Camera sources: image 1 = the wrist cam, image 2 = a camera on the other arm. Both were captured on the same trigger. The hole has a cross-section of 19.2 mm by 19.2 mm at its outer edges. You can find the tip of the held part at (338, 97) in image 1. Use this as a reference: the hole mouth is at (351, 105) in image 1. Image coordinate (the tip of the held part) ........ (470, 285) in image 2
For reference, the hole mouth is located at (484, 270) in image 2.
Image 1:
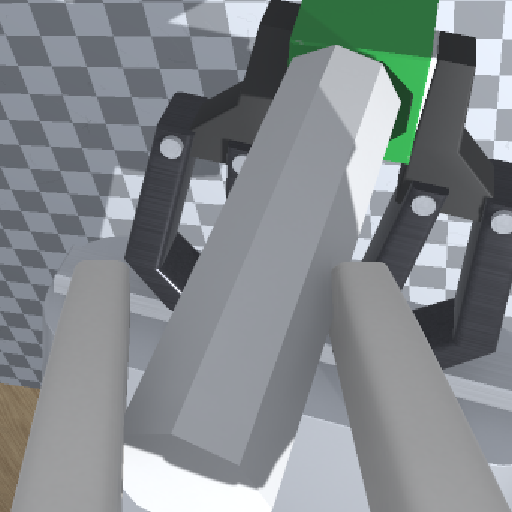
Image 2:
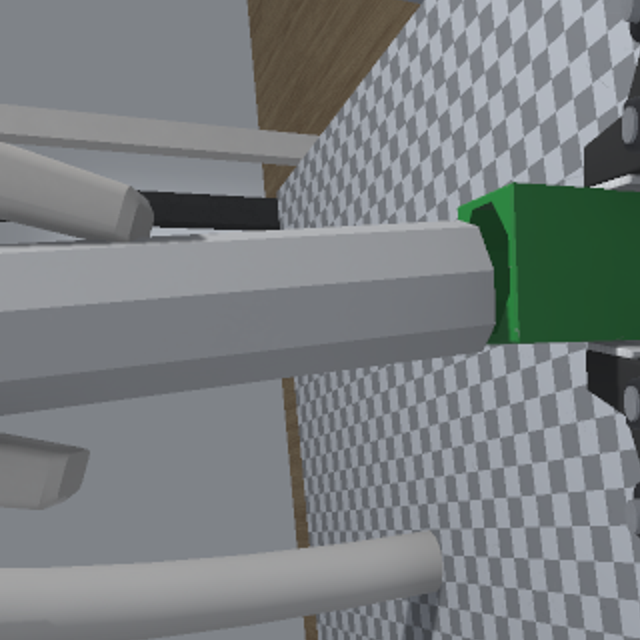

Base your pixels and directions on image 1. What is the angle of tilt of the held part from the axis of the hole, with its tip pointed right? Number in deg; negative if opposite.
5
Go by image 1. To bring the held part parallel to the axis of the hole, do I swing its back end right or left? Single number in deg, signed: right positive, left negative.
5
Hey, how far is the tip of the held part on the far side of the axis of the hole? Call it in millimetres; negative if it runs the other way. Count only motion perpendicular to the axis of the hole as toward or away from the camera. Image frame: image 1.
-2.2
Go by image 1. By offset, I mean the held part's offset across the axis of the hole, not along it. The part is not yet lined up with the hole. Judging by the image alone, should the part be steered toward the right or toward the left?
Toward the right
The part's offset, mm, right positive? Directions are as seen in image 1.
-2.3 mm
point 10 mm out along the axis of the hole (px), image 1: (343, 143)
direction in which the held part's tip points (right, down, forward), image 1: [0.36, -0.66, 0.66]
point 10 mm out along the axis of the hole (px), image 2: (418, 269)
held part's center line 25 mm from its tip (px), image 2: (296, 301)
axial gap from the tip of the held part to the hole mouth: 1.3 mm
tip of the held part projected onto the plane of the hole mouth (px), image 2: (479, 285)
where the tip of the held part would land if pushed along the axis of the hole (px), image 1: (339, 92)
